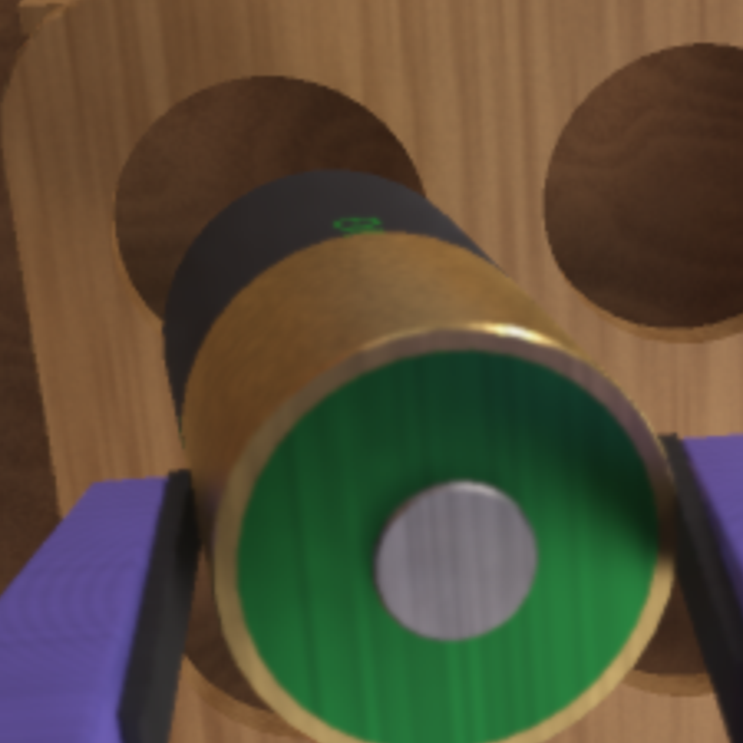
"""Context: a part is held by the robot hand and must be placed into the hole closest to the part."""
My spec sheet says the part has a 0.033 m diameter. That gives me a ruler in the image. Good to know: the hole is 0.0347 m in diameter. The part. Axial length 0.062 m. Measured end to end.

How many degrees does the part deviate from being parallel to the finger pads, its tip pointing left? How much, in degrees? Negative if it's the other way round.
9

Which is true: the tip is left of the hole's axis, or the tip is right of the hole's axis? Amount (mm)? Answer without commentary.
5.4 mm right

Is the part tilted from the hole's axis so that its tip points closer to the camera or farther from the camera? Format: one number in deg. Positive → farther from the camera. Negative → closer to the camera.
4

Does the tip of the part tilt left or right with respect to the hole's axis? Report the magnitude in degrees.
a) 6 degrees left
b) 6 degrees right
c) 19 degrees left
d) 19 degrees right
a

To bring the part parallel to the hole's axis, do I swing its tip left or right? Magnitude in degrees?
6 degrees right

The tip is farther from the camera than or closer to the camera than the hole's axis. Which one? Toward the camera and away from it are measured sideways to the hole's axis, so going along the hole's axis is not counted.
Farther

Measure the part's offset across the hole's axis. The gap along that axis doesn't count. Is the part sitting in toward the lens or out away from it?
out
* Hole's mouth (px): (272, 233)
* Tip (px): (330, 333)
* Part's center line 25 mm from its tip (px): (370, 406)
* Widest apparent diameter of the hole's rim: 319 px
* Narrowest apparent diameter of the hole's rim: 303 px
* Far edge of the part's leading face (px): (340, 488)
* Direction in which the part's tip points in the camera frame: [-0.23, -0.30, 0.92]
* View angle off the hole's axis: 16 degrees
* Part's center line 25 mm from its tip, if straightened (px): (340, 429)
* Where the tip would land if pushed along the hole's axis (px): (323, 265)
